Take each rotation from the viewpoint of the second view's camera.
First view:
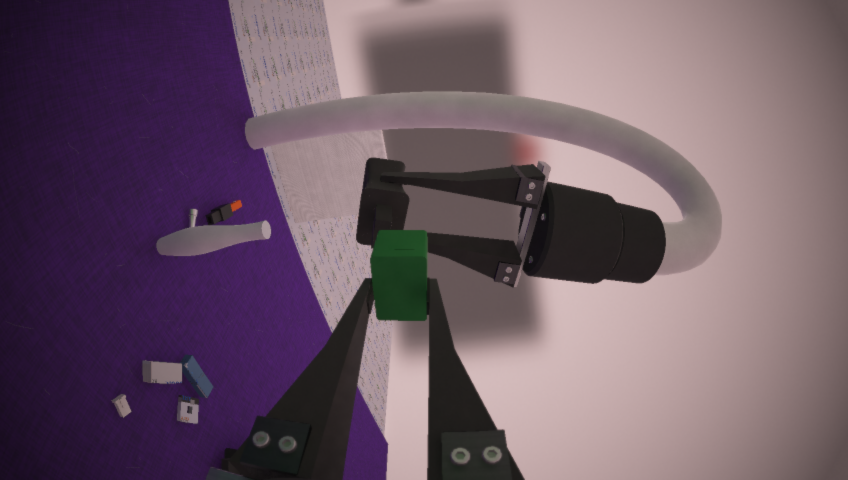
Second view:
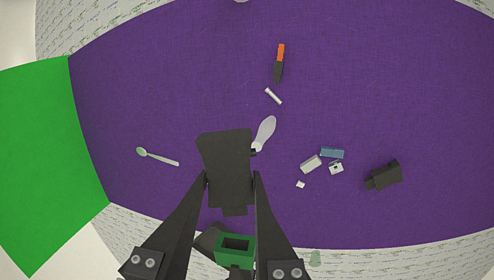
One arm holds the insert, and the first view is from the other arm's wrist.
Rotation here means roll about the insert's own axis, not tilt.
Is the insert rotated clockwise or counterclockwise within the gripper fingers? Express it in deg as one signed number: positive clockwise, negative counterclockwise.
-3

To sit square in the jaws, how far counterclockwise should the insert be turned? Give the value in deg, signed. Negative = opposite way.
-3
